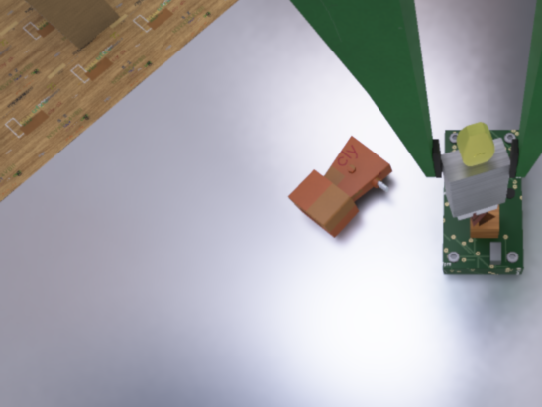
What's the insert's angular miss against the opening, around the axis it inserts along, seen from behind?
18 degrees counterclockwise

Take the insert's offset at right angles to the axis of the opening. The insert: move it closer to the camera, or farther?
Farther

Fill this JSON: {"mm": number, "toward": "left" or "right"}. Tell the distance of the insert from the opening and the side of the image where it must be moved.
{"mm": 4, "toward": "right"}

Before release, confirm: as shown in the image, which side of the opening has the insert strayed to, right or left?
Left

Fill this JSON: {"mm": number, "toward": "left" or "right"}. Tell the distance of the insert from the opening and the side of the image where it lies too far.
{"mm": 4, "toward": "left"}
